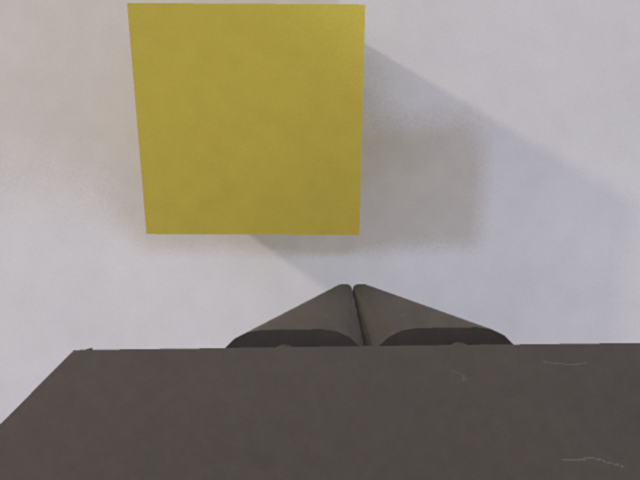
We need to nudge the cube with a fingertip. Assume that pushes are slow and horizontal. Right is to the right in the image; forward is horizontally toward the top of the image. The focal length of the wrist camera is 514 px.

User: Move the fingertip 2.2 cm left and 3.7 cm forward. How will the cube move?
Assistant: It slides along with almost no turn.

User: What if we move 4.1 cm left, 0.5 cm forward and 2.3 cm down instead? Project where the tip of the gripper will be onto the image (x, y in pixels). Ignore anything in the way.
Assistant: (232, 262)

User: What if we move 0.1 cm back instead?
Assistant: (352, 302)

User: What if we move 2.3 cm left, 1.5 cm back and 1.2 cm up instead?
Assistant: (276, 360)

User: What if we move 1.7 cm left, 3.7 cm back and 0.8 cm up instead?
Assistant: (299, 418)

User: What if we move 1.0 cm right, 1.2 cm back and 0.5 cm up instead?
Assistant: (385, 340)
